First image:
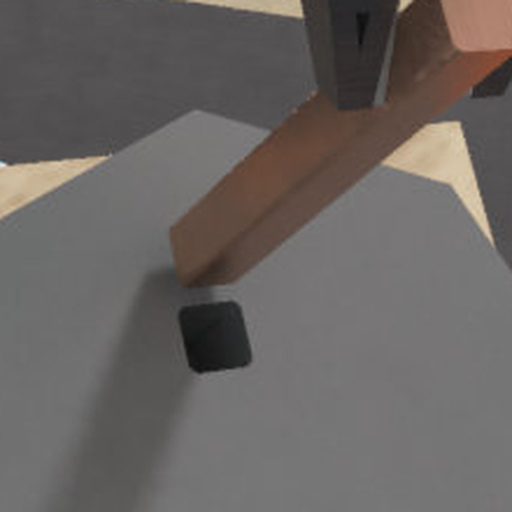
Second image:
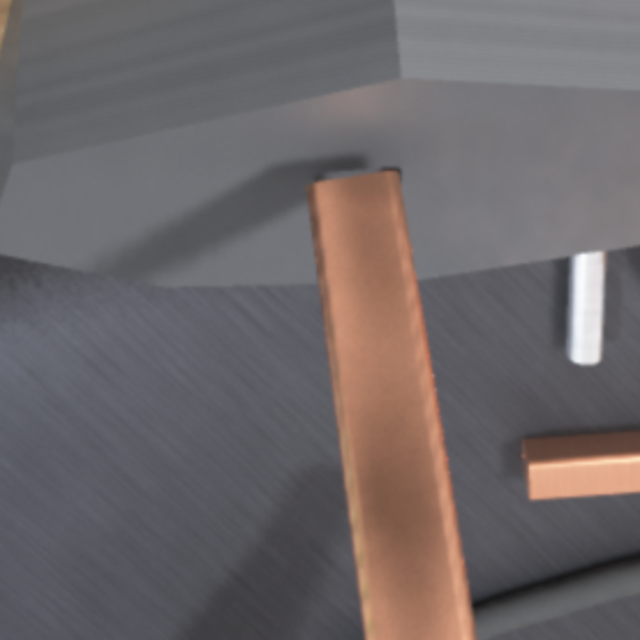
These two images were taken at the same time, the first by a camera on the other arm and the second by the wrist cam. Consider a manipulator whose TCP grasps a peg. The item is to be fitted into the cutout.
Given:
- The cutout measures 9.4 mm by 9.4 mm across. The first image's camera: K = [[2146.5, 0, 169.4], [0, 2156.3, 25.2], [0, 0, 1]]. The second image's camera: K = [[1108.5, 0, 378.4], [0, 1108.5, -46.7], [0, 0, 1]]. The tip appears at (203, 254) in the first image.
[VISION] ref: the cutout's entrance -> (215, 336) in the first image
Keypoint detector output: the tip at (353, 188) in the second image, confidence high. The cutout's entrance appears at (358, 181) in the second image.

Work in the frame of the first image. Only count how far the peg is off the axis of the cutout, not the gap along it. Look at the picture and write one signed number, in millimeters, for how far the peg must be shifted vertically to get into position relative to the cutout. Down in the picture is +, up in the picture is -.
+10 mm
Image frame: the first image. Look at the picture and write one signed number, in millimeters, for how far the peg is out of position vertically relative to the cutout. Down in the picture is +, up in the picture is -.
-10 mm
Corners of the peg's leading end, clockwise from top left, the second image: (304, 184), (398, 169), (399, 191), (311, 205)
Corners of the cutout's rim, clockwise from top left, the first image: (175, 307), (239, 299), (254, 366), (190, 375)
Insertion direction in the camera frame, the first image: [-0.30, 0.42, 0.86]
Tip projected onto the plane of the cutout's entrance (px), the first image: (195, 262)
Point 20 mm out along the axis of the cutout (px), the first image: (265, 290)
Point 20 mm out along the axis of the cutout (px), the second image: (373, 378)
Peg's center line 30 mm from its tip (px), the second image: (404, 528)
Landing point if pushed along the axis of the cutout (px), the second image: (351, 155)
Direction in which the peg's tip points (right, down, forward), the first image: [-0.37, 0.42, 0.83]
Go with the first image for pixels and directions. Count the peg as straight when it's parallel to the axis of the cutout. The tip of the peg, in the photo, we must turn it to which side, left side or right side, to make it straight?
right
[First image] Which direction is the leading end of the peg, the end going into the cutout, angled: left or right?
left
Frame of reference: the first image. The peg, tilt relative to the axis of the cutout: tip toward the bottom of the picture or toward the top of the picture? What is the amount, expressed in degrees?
Down, 1.0 degrees
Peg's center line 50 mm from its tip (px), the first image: (367, 109)
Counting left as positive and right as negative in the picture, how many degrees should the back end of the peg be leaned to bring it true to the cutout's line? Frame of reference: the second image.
4.3°
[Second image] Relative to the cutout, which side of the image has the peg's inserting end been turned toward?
Left
